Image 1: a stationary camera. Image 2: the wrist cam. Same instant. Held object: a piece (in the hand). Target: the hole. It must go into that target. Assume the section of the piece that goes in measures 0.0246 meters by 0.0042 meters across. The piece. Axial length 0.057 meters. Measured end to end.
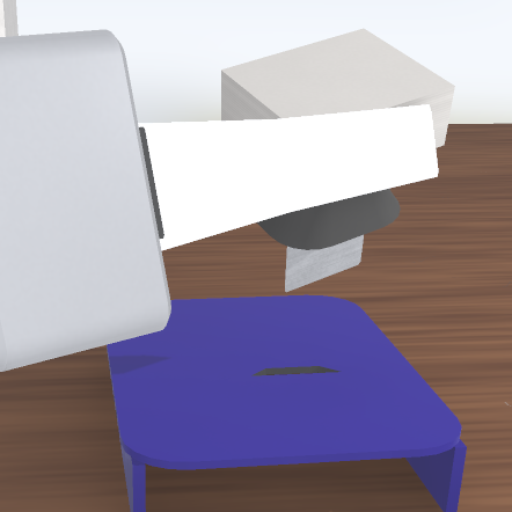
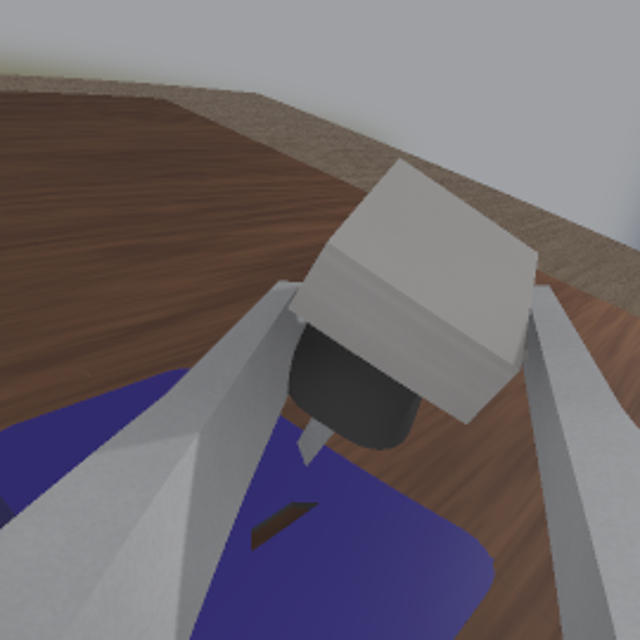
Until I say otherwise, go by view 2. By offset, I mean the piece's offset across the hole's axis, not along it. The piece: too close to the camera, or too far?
Too far
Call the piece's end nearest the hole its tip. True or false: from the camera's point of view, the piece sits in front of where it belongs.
False
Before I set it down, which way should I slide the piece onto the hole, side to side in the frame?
Left
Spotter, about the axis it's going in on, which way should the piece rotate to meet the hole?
Clockwise
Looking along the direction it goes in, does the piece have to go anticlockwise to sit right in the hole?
No
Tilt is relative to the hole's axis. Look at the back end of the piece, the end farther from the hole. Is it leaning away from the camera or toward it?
Toward it
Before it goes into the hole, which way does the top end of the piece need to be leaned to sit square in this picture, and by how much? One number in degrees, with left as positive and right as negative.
15°
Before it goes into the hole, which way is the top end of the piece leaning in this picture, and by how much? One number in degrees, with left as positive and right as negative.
-15°
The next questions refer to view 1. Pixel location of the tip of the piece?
(318, 274)
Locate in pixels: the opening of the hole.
(294, 370)
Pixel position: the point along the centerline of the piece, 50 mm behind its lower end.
(333, 104)
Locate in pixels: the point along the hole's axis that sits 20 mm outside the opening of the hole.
(298, 304)
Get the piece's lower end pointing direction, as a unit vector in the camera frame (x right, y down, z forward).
[0.03, 0.69, 0.72]
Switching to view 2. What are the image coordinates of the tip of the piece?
(316, 426)
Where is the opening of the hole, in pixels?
(279, 520)
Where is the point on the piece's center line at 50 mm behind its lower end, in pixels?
(431, 274)
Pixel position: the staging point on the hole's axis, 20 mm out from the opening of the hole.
(293, 460)
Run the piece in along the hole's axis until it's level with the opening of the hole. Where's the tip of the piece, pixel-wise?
(294, 513)
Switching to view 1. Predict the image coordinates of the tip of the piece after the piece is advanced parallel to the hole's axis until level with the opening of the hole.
(311, 370)
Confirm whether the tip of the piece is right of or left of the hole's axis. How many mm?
Right, 5 mm
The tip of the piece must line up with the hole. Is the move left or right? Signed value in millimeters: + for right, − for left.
-5
